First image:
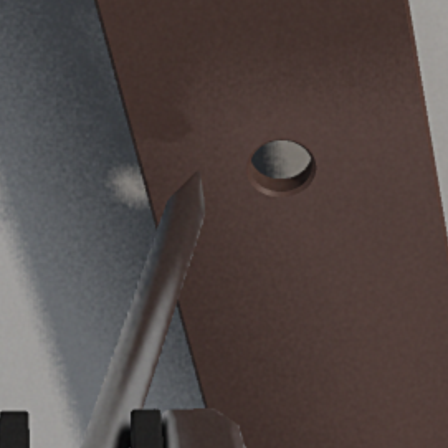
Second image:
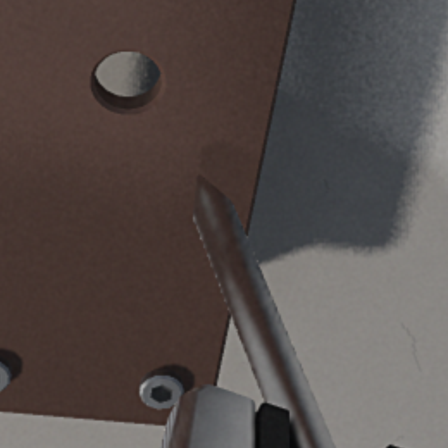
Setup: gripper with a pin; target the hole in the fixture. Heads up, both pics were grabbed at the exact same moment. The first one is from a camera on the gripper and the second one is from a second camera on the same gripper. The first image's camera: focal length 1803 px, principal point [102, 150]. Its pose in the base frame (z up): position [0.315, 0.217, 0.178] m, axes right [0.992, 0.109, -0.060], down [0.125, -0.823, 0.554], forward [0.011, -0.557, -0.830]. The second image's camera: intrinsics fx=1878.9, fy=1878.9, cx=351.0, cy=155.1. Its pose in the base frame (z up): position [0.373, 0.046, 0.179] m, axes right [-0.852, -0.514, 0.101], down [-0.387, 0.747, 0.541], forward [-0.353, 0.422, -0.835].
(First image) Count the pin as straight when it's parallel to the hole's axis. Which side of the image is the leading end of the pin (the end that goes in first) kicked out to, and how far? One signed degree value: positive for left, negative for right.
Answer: -10.6°
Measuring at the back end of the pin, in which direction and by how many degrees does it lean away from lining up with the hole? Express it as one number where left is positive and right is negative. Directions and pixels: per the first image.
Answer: +10.6°
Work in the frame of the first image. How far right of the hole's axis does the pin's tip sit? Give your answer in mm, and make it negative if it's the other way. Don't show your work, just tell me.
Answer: -7.8
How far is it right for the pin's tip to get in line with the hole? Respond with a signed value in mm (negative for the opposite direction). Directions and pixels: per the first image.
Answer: +7.8
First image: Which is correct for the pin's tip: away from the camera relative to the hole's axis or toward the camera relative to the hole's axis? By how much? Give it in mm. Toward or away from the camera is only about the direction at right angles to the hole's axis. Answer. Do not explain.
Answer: Toward, 3.7 mm
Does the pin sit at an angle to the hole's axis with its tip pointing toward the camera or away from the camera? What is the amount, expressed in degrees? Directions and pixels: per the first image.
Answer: Toward, 2.8 degrees
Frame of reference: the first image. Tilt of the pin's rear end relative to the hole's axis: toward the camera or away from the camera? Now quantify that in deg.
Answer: Away, 2.8 degrees
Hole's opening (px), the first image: [281, 168]
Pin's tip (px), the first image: [197, 173]
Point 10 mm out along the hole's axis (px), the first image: [283, 230]
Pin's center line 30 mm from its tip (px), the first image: [121, 398]
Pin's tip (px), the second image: [199, 177]
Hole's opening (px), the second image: [128, 82]
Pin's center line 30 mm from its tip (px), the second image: [288, 396]
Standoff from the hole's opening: 6.2 mm
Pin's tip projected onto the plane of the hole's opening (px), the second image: [197, 139]
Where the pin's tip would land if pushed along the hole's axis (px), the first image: [198, 136]
